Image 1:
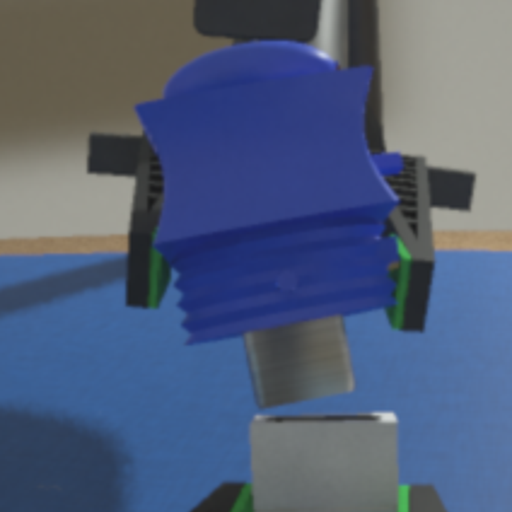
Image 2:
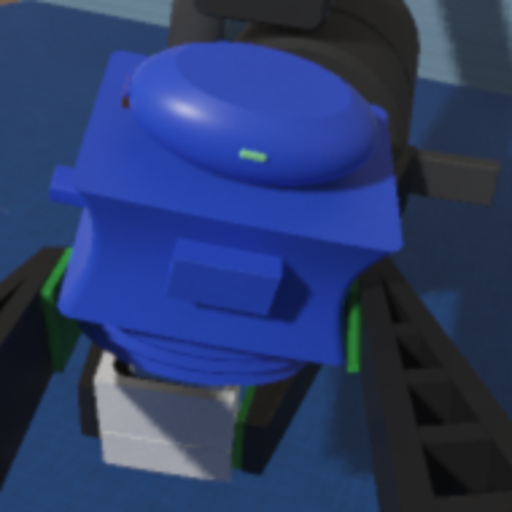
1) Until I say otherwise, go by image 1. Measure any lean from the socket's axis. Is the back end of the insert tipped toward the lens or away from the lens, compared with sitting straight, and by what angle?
Away from the lens, 4°
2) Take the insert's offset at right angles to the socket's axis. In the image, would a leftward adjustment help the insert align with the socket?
No
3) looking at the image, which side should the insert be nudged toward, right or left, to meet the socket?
right
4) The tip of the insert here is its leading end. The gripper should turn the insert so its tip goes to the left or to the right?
So the tip goes to the left.
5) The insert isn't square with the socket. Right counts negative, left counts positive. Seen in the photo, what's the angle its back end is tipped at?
10°
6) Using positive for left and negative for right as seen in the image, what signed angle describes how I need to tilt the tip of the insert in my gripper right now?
10°
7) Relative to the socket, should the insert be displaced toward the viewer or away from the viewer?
Toward the viewer
